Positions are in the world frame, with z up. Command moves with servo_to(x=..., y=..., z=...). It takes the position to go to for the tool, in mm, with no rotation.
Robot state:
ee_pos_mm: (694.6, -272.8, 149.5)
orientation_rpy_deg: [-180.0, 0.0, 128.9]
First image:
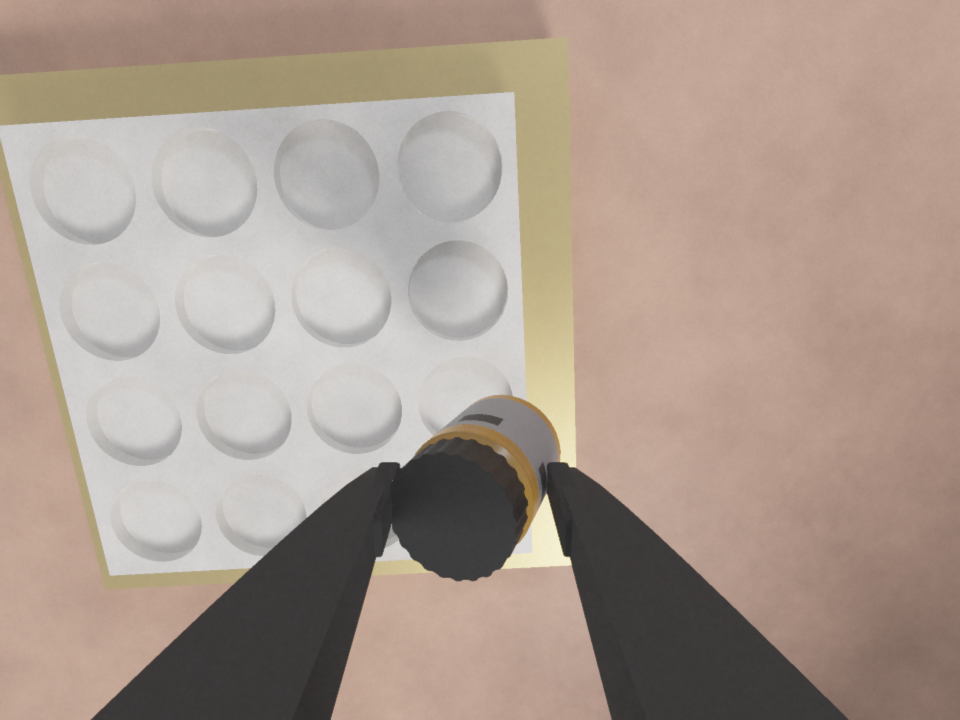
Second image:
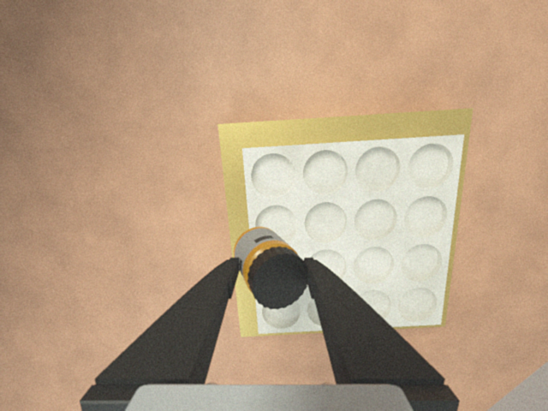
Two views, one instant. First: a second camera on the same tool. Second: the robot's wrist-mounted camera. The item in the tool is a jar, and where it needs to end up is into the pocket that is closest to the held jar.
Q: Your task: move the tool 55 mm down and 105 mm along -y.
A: servo_to(x=694.6, y=-377.8, z=94.5)
